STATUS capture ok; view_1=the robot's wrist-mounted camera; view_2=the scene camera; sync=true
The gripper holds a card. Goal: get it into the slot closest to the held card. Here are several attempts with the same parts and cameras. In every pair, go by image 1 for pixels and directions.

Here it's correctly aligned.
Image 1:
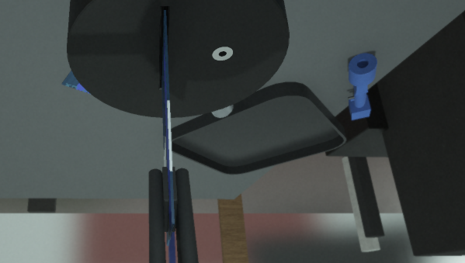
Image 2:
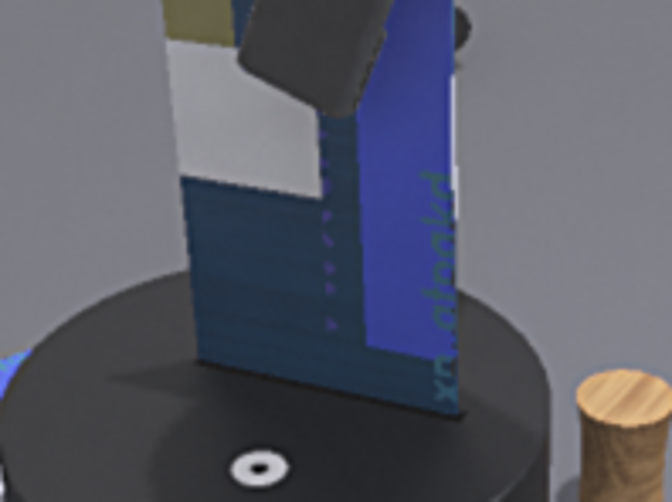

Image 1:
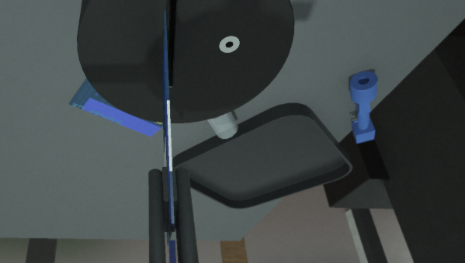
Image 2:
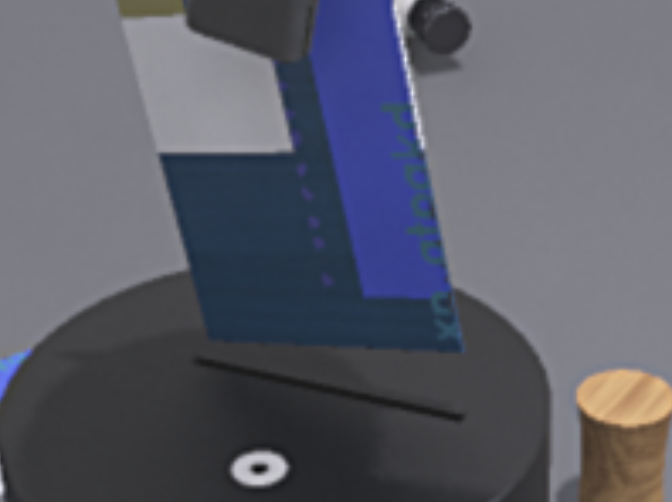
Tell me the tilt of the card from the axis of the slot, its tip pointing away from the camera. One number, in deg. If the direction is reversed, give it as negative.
-10
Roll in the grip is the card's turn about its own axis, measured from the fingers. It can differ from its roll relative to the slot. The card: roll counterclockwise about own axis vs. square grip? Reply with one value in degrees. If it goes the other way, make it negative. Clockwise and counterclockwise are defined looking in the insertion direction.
0
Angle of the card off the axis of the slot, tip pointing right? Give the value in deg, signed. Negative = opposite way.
0
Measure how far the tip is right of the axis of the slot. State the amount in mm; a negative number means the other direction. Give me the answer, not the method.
-4.0
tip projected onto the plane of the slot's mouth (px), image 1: (163, 45)
